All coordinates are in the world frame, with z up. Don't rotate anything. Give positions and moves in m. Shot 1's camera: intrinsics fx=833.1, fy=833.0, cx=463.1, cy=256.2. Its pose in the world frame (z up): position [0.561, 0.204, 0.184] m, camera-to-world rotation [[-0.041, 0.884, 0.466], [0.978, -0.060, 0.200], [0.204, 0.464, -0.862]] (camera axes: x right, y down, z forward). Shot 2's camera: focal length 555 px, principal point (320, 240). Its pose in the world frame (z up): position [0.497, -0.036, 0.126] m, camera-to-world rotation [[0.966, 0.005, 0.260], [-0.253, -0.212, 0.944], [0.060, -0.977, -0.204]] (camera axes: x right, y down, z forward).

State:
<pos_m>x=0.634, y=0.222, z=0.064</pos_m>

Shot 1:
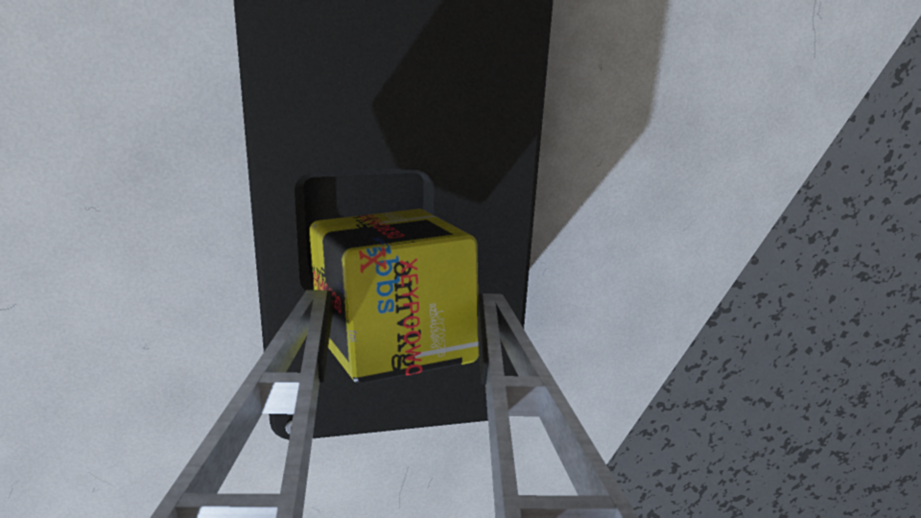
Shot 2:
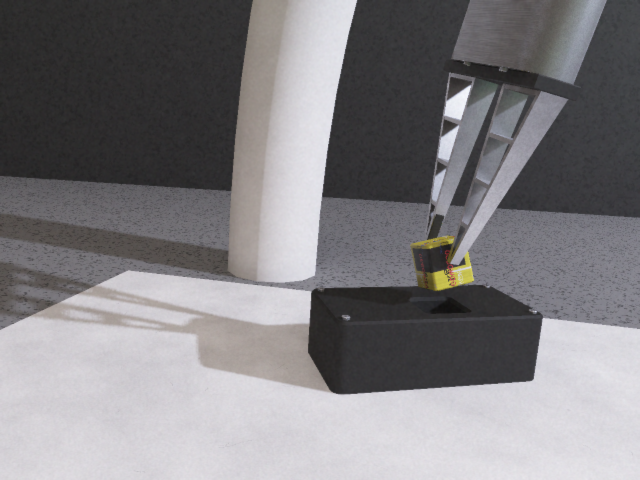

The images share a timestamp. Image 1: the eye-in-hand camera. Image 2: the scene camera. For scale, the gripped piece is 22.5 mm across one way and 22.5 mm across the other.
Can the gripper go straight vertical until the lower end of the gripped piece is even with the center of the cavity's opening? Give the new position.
x=0.634, y=0.222, z=0.053
